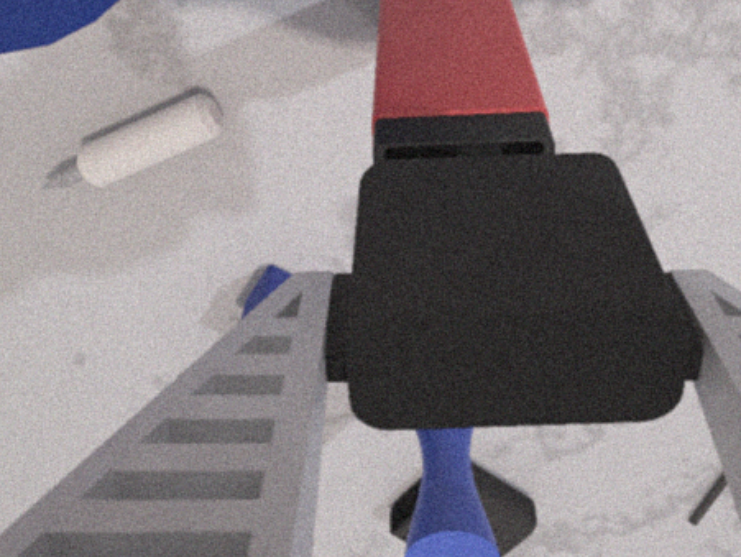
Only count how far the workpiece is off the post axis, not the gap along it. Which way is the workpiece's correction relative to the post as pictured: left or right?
Left
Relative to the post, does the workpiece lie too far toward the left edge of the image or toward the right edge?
It lies too far toward the right edge.
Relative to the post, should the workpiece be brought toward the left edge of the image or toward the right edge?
It should be brought toward the left edge.
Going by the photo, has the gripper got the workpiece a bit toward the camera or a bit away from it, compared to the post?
A bit toward the camera, 6.2 mm.
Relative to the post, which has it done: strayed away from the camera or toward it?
toward
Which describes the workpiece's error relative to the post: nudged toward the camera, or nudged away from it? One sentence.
It's nudged toward the camera.
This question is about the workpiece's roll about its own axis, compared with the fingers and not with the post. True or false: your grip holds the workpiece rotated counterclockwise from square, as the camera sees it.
True
